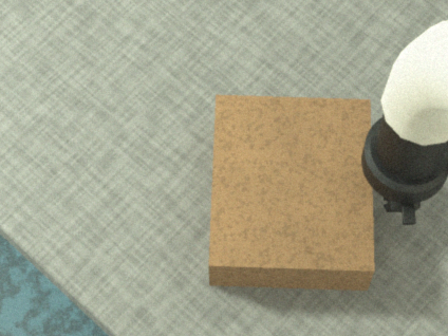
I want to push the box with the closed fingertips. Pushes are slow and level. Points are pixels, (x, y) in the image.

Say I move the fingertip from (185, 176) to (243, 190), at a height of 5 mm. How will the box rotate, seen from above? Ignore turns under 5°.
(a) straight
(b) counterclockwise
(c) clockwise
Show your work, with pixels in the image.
In the image, it goes mostly right.
The center of mass is at (290, 191). Projected to the push's height, it's at (289, 200).
The push's line passes through the center of mass.
Pushing right, through the center of mass, slides it with almost no turn.
Answer: a
